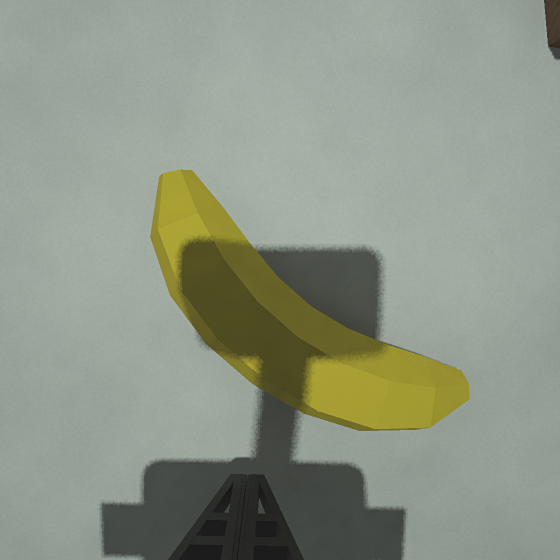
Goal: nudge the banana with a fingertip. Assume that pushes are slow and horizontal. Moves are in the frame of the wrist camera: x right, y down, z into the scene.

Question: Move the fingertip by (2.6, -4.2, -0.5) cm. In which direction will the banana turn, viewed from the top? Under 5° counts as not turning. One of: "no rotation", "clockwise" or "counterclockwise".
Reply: counterclockwise
